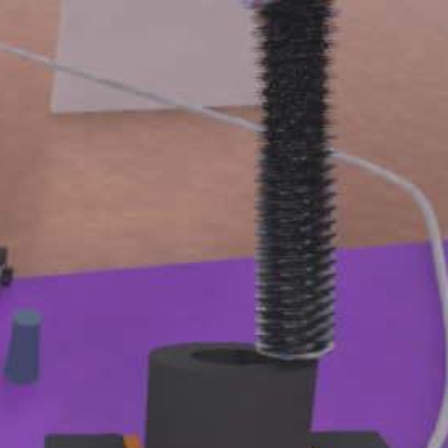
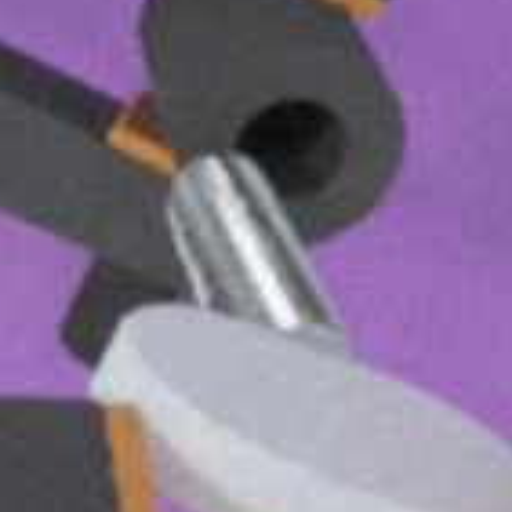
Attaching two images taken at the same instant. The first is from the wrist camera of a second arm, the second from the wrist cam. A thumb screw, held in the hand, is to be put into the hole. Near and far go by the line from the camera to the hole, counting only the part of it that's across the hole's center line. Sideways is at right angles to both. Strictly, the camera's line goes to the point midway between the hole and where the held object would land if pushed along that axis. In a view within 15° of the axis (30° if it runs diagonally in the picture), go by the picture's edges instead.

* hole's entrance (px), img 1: (231,356)
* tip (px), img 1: (294,350)
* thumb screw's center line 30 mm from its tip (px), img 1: (294,31)
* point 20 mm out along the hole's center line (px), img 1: (247,162)
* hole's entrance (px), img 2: (290,150)
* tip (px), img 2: (217,198)
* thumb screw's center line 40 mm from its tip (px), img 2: (321,434)
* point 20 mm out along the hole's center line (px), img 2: (344,280)
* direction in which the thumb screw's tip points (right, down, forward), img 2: [0.02, -0.43, 0.90]
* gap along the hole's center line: 1.3 mm
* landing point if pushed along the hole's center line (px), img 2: (215,191)
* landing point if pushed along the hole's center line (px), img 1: (293,363)
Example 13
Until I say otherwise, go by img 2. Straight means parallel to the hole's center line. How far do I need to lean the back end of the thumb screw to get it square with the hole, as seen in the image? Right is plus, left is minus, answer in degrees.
-2°
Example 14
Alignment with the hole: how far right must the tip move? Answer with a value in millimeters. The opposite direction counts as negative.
6.5
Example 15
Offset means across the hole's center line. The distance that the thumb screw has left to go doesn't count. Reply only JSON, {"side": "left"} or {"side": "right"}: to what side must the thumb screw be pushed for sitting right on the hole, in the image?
{"side": "right"}
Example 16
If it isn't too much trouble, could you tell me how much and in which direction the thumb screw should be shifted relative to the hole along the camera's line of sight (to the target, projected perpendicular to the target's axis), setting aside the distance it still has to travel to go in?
1.0 mm toward the camera
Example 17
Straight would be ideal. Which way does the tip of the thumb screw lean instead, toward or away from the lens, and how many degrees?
Away from the lens, 7°
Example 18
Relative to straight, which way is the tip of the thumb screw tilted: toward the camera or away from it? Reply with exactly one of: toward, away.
away
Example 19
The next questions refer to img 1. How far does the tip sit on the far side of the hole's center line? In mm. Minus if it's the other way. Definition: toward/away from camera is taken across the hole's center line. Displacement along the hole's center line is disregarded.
-1.9
